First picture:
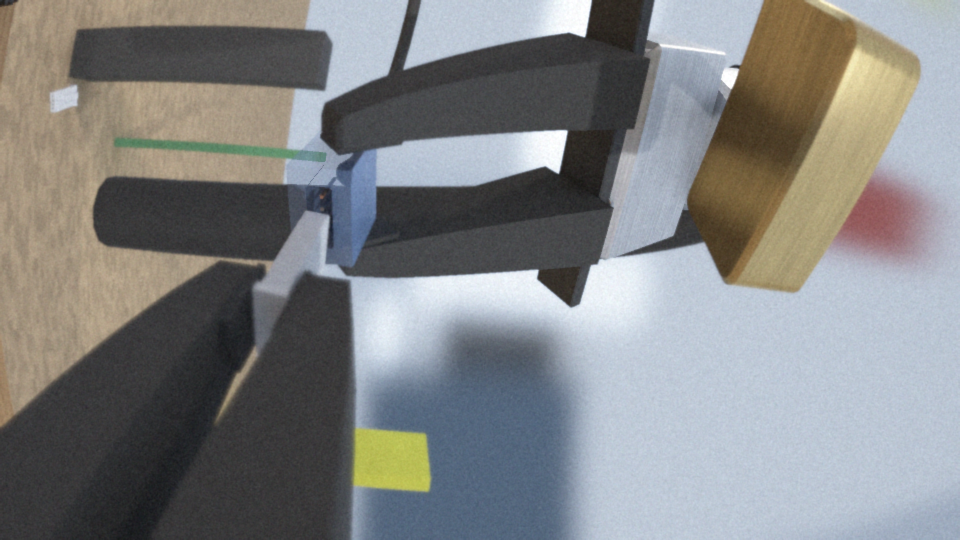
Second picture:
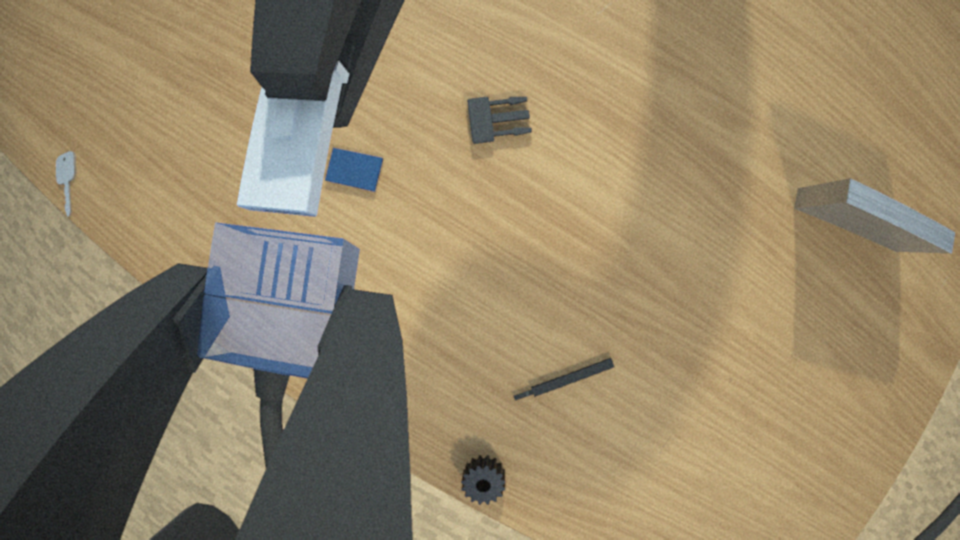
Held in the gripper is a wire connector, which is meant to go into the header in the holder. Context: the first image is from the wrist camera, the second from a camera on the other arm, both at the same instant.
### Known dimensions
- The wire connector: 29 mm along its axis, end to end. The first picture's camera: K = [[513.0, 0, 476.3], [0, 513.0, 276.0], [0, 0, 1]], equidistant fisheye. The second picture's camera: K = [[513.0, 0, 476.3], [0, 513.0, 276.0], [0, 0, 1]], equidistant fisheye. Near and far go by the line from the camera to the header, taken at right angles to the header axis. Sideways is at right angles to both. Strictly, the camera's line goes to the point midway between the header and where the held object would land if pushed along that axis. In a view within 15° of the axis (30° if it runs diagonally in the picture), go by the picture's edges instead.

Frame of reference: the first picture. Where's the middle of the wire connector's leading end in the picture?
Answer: (315, 241)

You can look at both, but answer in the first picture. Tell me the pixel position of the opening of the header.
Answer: (320, 218)

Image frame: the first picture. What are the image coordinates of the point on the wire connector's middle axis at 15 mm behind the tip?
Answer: (293, 281)

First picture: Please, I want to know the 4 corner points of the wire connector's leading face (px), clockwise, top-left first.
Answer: (305, 209), (329, 214), (324, 271), (301, 266)

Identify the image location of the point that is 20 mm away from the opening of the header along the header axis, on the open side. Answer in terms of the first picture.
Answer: (287, 268)

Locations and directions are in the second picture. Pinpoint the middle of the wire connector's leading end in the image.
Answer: (276, 211)

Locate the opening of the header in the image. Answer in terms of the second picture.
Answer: (289, 236)

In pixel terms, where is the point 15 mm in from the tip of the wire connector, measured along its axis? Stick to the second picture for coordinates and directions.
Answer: (290, 134)

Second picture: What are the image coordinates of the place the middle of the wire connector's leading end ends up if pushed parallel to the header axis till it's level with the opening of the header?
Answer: (272, 233)

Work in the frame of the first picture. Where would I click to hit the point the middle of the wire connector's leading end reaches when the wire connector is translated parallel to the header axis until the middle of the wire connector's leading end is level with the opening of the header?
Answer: (321, 231)

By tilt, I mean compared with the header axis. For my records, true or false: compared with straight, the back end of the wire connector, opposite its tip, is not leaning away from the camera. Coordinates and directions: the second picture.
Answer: True

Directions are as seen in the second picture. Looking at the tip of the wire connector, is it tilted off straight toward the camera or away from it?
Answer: Away

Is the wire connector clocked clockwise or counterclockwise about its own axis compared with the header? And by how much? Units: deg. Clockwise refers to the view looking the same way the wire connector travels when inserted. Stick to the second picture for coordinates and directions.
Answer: 7.5 degrees clockwise

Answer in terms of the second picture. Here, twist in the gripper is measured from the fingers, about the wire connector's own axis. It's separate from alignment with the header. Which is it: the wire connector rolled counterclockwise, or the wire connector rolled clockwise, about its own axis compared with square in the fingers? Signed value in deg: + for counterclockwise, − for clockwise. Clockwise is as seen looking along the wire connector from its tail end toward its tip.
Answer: -6.5

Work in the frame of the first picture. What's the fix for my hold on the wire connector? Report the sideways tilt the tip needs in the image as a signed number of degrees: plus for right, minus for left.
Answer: 1.8°
